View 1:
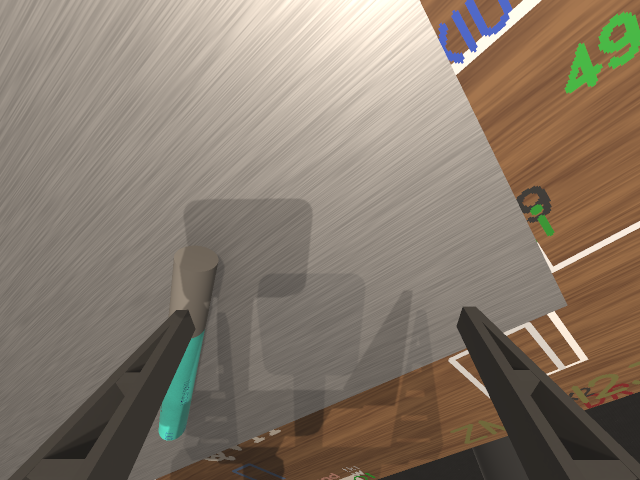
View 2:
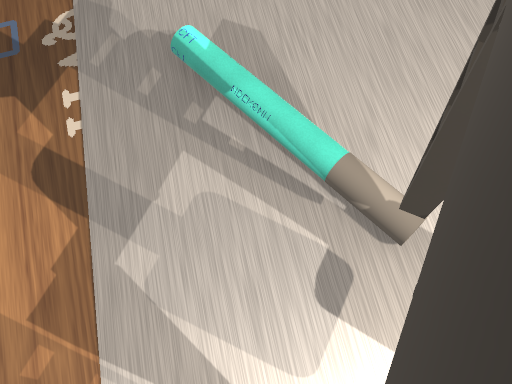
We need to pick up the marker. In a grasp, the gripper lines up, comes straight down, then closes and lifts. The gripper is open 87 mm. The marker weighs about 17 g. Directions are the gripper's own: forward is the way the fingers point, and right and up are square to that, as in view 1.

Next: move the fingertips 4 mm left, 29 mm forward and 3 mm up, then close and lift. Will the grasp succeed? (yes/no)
no

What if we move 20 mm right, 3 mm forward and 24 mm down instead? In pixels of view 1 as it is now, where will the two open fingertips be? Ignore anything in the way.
(264, 356) and (495, 354)

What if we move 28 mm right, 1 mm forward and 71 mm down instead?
(293, 424) and (485, 424)

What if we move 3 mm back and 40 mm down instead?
(216, 396) and (438, 395)
